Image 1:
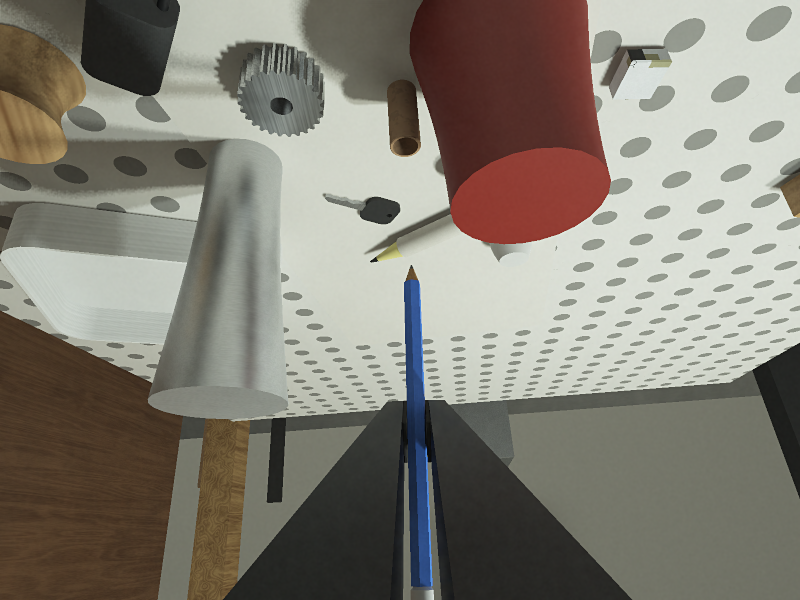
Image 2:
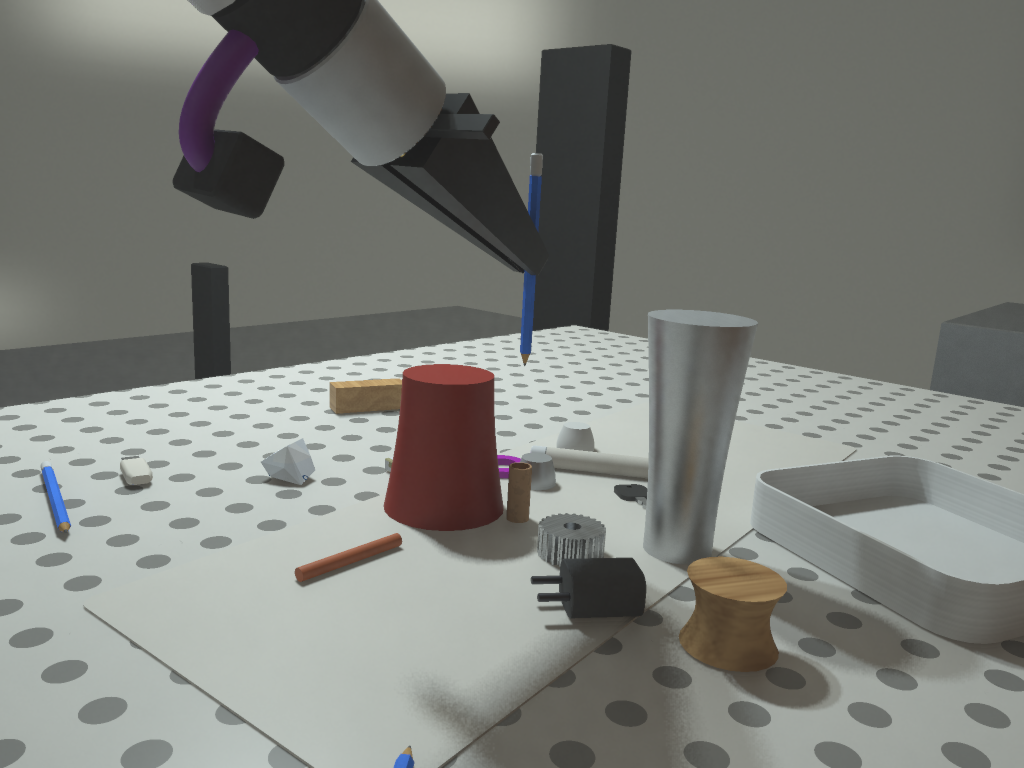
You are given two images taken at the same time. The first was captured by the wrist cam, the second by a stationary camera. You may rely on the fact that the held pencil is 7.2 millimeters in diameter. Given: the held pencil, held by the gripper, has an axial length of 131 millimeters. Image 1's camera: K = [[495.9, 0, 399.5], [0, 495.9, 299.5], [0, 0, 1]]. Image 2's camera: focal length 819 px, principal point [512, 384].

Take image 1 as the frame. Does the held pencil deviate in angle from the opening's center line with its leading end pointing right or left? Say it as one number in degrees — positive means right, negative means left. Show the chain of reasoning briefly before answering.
Leading end at [411, 265]
50 mm back along its center line: [415, 378]
If it were straight, that would be at [419, 380]
The difference has a component of 4.0 px left
At about 2.64 px/mm, that's 4.0 / 2.64 = 1.5 mm
Its rear end leans asin(1.5 / 50) = 2° that way, so its leading end points right
Answer: 2

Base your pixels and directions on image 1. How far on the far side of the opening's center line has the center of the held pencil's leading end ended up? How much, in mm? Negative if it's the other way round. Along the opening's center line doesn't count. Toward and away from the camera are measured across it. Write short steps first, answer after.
Image 1: leading end at [411, 265], opening at [405, 146]
Image 2: leading end at [524, 366], opening at [520, 465]
Let g be the gap along the axis, d the offset away from image 1's camera, and s the offset to the right in image 1
s ≈ -1.1 mm
In image 1 it looks 48.1 mm out along the axis: 0.74 g + 0.68 d = 48.1
In image 2 it looks -1.2 mm across the axis (right is positive): 0.69 d - 0.73 s = -1.2
Solving: g = 67.7 mm, d = -2.9 mm
Answer: -2.9

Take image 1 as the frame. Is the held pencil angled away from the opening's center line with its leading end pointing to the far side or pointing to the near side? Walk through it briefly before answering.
Leading end at [411, 265]
50 mm back along its center line: [415, 378]
If it were straight, that would be at [419, 380]
The difference has a component of 1.2 px to the near side
At about 0.75 px/mm, that's 1.2 / 0.75 = 1.6 mm
Its rear end leans asin(1.6 / 50) = 2° that way, so its leading end points to the far side
Answer: far side
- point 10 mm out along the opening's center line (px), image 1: [406, 162]
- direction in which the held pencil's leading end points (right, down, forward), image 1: [-0.02, -0.89, 0.46]
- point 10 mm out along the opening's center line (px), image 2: [521, 451]
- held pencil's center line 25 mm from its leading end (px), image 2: [526, 327]
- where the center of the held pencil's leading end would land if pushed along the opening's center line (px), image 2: [518, 467]
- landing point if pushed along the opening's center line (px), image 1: [403, 142]
